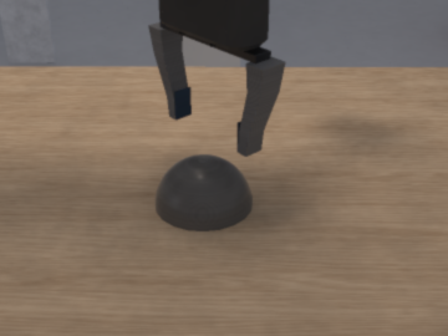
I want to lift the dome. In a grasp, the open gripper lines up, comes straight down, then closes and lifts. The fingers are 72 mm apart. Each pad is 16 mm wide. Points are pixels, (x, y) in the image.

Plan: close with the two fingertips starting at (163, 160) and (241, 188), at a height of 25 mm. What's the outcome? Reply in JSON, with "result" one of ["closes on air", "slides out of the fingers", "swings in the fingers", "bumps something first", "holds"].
{"result": "slides out of the fingers"}
